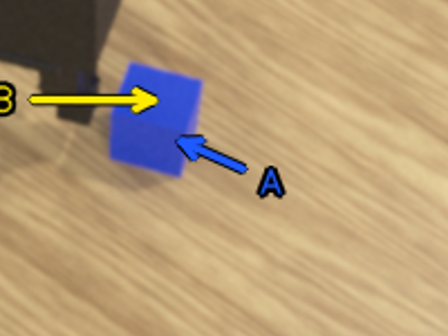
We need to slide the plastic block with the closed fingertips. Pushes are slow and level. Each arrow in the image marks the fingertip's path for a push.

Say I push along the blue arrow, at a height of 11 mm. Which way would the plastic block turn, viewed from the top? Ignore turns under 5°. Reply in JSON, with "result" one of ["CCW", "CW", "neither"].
{"result": "neither"}
